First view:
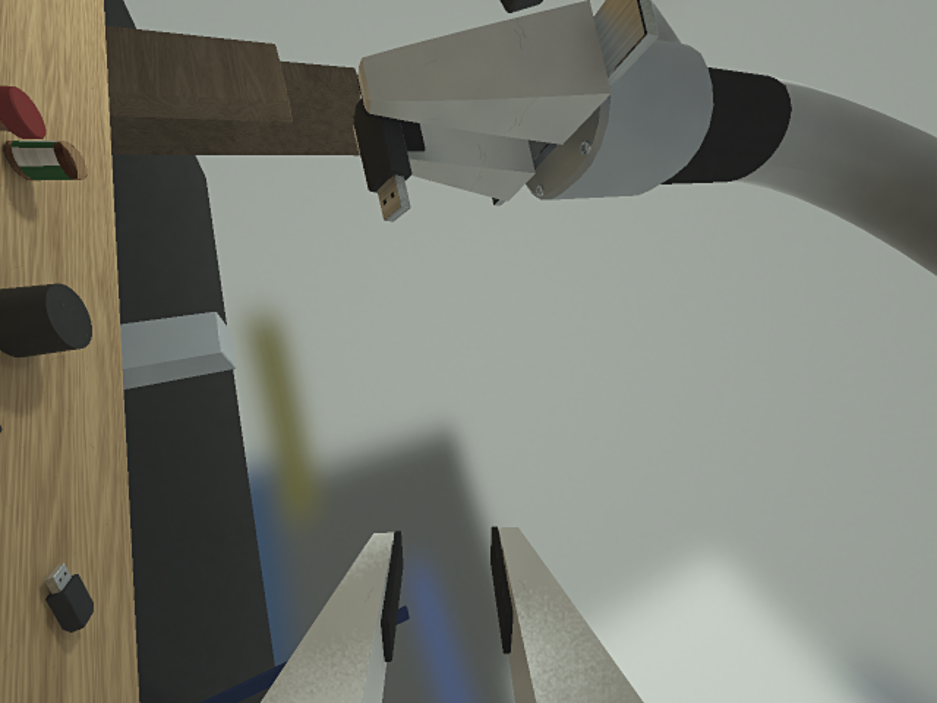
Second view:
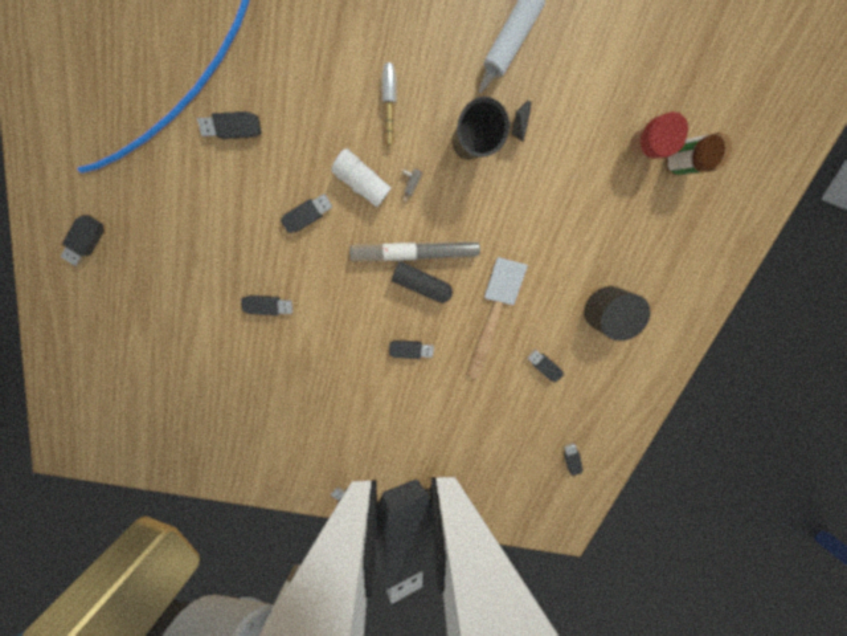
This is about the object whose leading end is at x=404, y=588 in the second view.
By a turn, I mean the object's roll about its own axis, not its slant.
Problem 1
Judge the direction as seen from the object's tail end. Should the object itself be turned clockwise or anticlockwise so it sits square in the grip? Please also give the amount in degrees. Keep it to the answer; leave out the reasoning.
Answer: clockwise, 24°
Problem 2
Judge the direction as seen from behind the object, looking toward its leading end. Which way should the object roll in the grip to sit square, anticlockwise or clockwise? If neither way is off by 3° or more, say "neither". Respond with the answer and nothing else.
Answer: clockwise
